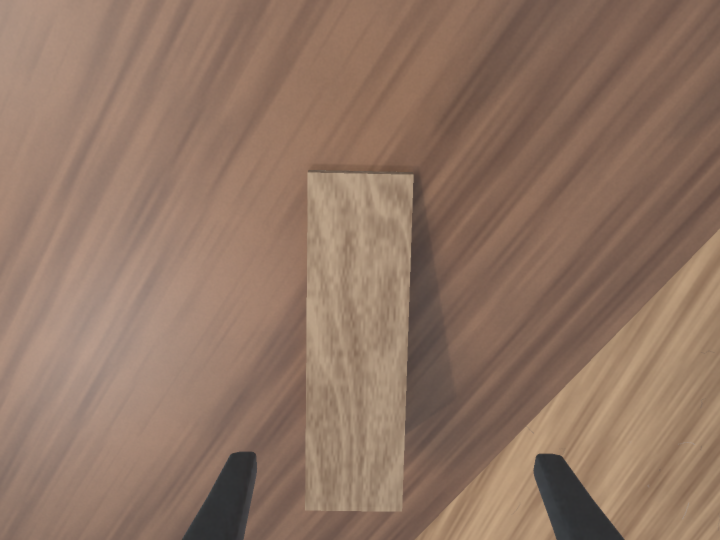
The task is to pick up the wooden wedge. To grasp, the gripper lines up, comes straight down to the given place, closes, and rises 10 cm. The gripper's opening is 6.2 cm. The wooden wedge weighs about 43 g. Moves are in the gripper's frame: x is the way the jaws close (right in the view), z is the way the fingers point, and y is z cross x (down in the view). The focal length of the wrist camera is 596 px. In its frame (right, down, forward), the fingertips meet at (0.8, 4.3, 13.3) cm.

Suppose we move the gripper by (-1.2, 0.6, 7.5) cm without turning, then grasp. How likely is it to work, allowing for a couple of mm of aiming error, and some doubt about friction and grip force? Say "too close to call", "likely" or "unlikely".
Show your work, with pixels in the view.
Open fingertips: (254, 316) and (436, 318)
Their height above the table: 0.9 cm
Way in: clear.
The fingers overlap it by 1.0 cm from their tips.
Width at the pads: 3.2 cm
Once gripped, the pads press on it head-on.
Weight: about 43 g
Center of mass: (356, 376), 2.2 cm horizontally from the middle of where it's gripped
The pads can hold that.
Answer: likely

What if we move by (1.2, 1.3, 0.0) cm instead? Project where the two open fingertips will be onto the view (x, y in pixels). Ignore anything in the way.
(313, 503) and (580, 505)

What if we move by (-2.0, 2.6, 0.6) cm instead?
(185, 522) and (432, 524)

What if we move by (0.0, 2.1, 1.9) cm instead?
(272, 471) and (504, 472)

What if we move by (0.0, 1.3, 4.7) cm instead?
(282, 382) and (486, 384)

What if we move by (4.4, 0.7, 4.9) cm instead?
(429, 365) and (633, 367)

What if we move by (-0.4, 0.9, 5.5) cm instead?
(271, 356) and (469, 358)

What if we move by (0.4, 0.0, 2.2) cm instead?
(286, 400) and (527, 401)
